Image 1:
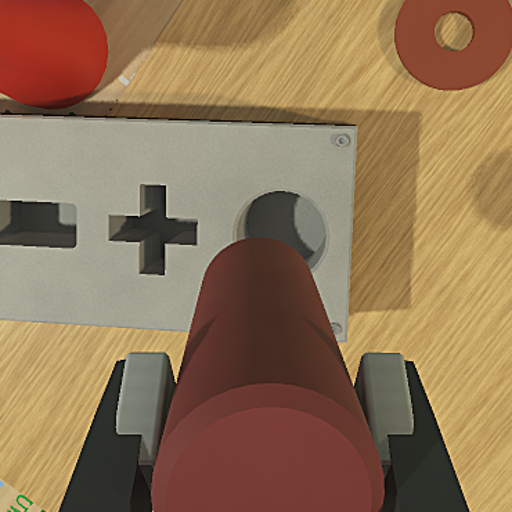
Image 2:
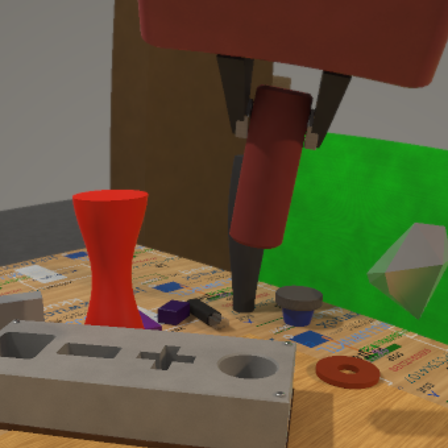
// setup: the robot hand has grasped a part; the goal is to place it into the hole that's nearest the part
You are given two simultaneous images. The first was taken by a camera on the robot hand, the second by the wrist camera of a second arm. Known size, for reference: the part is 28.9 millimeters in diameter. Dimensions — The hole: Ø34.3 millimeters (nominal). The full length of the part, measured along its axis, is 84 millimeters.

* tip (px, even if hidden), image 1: [258, 290]
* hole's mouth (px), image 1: [280, 236]
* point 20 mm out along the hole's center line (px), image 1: [276, 246]
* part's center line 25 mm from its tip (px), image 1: [260, 326]
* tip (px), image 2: [255, 241]
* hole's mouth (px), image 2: [248, 364]
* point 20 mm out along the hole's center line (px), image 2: [249, 333]
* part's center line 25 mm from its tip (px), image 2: [263, 196]
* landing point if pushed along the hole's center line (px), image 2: [248, 365]
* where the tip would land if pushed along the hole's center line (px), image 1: [280, 239]

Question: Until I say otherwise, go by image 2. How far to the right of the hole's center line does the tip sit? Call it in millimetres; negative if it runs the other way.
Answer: 0.0

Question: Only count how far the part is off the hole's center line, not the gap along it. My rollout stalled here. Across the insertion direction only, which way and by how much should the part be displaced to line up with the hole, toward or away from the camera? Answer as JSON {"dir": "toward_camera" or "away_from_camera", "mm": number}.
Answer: {"dir": "away_from_camera", "mm": 1.0}

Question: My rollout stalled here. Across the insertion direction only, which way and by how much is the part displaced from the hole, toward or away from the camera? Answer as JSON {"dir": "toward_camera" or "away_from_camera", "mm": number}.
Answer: {"dir": "toward_camera", "mm": 1.0}

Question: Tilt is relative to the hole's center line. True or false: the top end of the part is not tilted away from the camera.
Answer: True

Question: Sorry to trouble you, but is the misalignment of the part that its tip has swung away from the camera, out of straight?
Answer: Yes

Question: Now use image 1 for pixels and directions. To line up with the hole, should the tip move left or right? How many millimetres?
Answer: 0.0 mm
